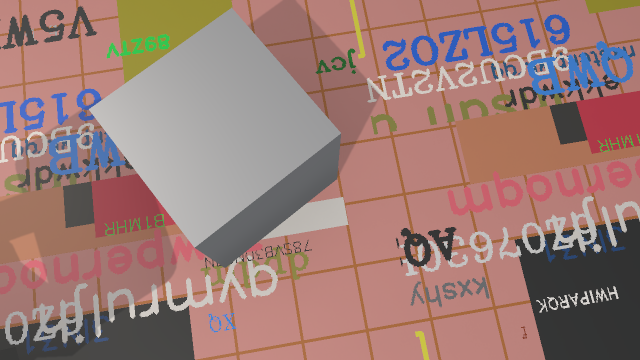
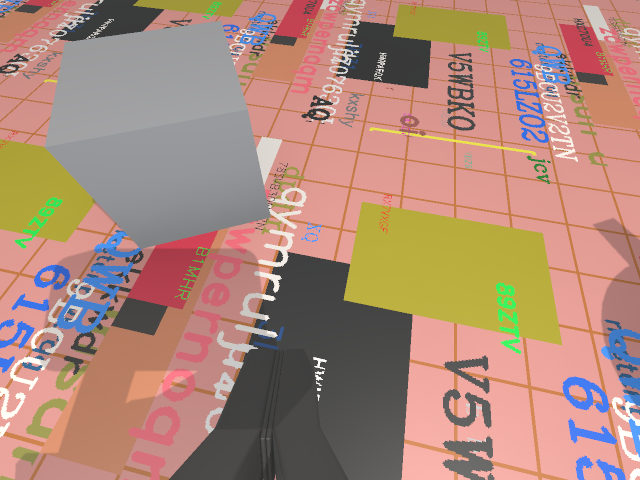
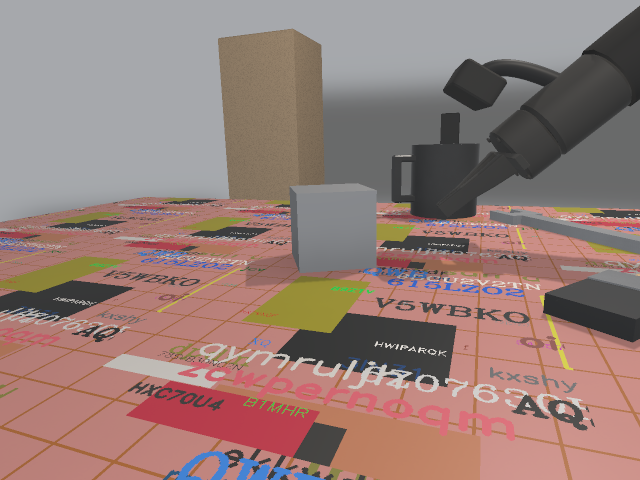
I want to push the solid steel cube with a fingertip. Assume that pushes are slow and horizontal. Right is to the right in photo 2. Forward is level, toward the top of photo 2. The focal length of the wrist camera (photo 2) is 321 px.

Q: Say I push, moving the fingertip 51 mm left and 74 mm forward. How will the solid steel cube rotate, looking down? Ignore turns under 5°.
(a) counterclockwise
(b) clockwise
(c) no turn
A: b

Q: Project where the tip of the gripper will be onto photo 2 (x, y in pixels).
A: [164, 172]

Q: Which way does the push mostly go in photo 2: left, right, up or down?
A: up
